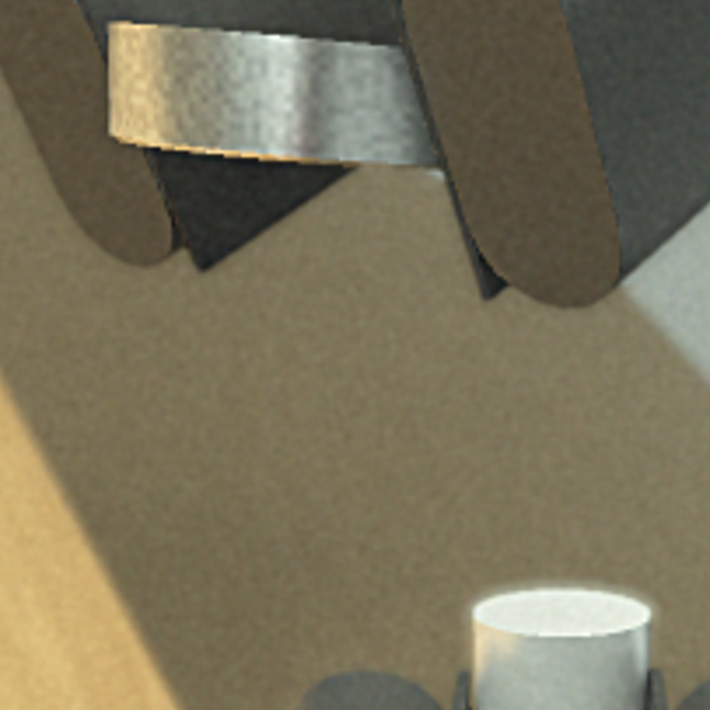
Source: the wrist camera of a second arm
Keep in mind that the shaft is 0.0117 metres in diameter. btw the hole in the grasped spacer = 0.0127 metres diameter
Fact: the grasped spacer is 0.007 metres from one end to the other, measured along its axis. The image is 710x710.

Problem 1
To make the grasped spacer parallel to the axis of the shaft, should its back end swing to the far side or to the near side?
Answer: Far side
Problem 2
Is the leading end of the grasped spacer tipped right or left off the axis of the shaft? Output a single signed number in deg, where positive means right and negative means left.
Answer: -3
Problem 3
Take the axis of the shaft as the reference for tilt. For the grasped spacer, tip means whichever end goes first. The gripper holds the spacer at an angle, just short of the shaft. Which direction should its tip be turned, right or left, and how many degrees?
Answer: Right, 3 degrees
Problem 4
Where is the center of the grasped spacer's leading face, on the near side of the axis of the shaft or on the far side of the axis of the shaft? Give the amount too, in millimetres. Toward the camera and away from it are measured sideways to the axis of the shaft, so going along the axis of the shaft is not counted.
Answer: 14.6 mm to the far side
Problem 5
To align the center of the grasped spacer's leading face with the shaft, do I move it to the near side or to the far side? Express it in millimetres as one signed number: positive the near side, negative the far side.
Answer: 14.6
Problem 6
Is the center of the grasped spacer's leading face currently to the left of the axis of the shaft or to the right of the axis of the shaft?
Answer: Left
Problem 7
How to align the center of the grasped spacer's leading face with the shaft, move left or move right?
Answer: Right
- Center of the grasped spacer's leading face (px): (318, 154)
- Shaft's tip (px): (562, 611)
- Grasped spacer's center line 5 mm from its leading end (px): (319, 76)
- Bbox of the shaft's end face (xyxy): [473, 589, 651, 636]
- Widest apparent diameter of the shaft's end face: 178 px
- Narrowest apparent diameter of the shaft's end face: 47 px
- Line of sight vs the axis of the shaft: 74°
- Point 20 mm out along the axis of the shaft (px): (564, 303)
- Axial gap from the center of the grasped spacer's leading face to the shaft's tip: 28.3 mm
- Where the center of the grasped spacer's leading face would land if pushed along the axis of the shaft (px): (332, 560)
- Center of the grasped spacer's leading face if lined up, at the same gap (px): (565, 165)
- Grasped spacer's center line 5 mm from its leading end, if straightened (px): (315, 76)
